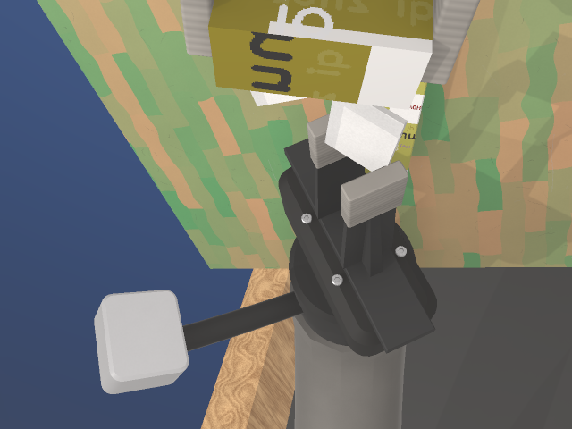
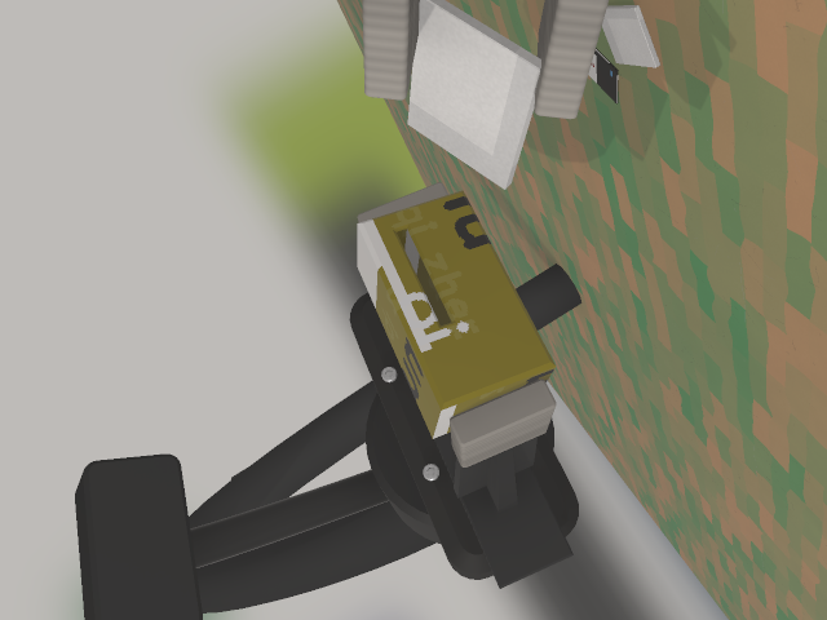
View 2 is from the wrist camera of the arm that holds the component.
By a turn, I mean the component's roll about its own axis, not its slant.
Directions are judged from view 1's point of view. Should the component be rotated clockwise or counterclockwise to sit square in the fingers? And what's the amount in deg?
Clockwise, 31°

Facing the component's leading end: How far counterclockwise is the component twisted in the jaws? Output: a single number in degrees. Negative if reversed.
31

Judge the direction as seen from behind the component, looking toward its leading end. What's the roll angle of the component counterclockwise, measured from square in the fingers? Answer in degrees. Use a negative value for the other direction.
-31

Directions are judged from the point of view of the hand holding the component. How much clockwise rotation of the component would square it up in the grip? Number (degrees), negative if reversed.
-31

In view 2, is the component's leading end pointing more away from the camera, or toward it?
Away
